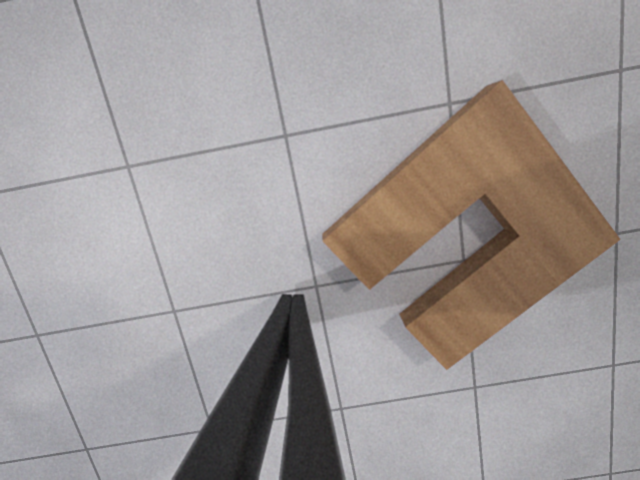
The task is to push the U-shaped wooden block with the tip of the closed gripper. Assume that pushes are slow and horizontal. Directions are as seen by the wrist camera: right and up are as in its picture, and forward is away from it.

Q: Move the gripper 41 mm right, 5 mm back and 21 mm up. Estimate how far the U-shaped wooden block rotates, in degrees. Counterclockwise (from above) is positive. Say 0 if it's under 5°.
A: 0

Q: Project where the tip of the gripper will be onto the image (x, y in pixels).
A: (400, 262)

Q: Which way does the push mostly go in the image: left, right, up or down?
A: right

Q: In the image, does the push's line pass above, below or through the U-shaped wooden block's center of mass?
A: Through it
